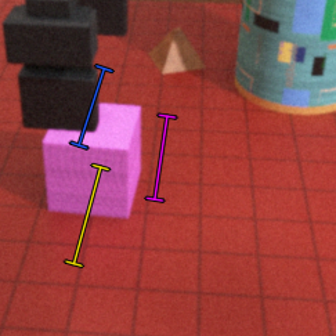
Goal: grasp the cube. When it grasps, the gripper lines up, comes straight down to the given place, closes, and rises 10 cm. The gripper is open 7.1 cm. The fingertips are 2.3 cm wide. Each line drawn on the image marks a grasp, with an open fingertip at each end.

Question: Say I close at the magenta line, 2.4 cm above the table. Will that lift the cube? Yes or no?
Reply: No
